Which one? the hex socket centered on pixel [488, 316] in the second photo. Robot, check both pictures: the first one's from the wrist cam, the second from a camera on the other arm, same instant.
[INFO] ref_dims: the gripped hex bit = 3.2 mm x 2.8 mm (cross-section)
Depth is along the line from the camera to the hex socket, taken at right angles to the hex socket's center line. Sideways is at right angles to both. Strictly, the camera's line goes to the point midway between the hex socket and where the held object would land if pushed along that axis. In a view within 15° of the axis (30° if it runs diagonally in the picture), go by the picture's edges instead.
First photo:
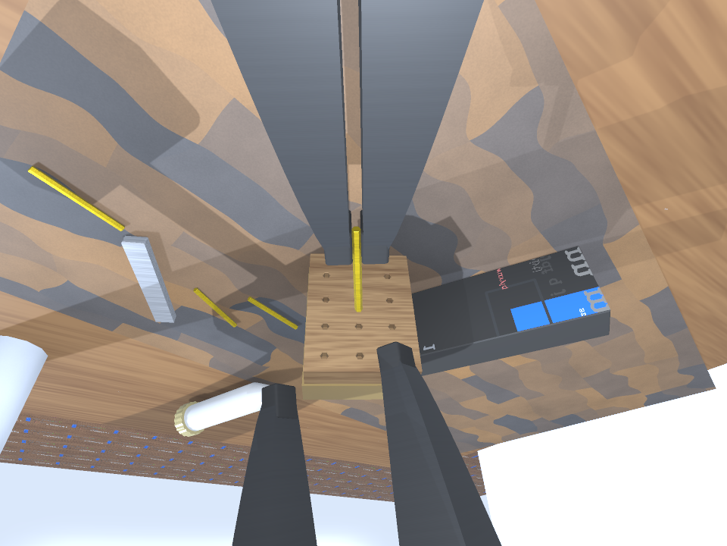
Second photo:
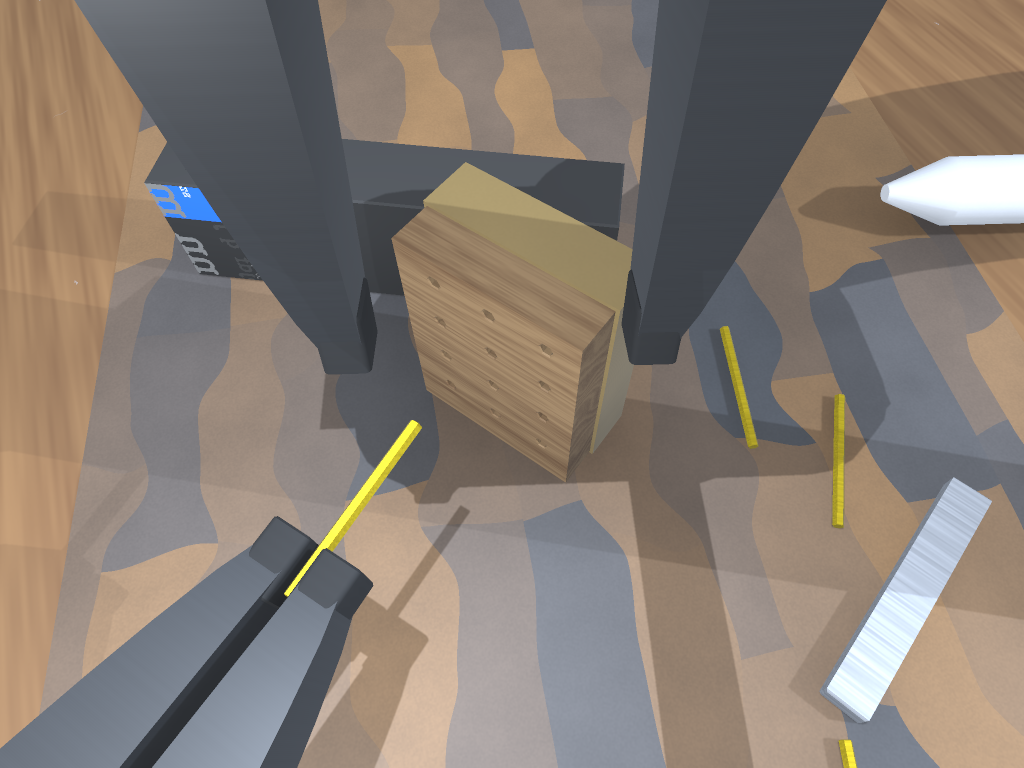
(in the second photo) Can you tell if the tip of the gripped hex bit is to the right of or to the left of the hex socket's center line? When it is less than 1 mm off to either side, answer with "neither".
Right

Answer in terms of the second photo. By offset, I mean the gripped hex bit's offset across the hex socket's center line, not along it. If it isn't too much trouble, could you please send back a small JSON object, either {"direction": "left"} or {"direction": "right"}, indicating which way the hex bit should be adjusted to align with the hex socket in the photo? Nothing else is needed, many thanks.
{"direction": "left"}

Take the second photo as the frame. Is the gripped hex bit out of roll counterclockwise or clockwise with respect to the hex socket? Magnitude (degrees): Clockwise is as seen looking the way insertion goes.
Unclear from this view: probably between 10.0° clockwise and 22.0° counterclockwise. A closer look or another angle would help.

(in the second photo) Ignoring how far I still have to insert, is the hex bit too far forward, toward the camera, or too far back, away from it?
It's too far back.

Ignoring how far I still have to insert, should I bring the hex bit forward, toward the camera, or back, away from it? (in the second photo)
I should bring it forward.

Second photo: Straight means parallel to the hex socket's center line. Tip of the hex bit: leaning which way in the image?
Left

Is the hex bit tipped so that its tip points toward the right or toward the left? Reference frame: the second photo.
Its tip points toward the left.
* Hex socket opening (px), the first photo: (359, 355)
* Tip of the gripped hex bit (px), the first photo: (358, 309)
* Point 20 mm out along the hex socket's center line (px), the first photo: (363, 332)
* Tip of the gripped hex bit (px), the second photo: (416, 423)
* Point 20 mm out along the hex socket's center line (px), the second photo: (431, 376)
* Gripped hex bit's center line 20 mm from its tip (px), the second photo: (361, 499)
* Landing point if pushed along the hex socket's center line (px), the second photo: (497, 334)
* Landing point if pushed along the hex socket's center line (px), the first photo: (354, 344)
